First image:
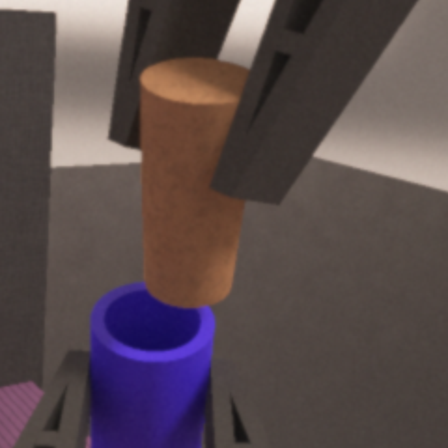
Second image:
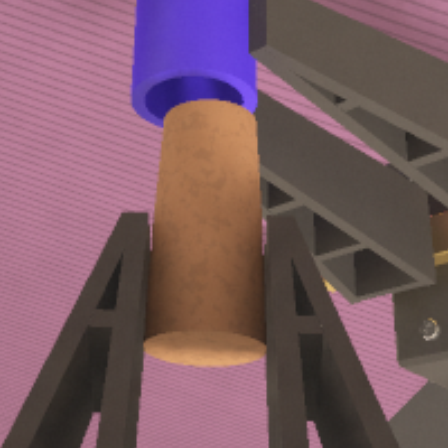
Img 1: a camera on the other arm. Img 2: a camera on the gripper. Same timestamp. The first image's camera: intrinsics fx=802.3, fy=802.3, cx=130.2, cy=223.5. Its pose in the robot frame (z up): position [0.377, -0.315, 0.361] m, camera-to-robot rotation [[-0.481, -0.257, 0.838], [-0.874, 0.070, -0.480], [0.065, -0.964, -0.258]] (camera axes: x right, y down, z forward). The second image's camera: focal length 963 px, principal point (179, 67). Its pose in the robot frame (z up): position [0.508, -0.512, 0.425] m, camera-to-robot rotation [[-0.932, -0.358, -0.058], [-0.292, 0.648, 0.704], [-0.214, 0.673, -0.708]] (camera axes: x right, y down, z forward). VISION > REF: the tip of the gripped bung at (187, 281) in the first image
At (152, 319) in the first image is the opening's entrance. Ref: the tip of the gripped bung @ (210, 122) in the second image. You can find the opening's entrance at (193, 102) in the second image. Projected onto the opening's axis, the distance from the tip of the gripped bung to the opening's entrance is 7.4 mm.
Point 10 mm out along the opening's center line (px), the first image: (154, 274)
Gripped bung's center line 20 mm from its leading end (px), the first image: (194, 183)
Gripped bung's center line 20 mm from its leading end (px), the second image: (207, 233)
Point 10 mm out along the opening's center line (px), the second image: (193, 152)
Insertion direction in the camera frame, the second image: [0.02, -0.84, 0.54]
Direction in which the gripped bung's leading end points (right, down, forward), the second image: [0.04, -0.85, 0.53]
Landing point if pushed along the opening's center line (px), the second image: (210, 85)
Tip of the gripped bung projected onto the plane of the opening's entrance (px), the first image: (185, 313)
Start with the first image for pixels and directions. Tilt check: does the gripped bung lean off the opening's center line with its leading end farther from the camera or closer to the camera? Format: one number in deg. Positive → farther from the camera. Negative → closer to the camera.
0
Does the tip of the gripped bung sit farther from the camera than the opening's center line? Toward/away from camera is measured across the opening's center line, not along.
Yes
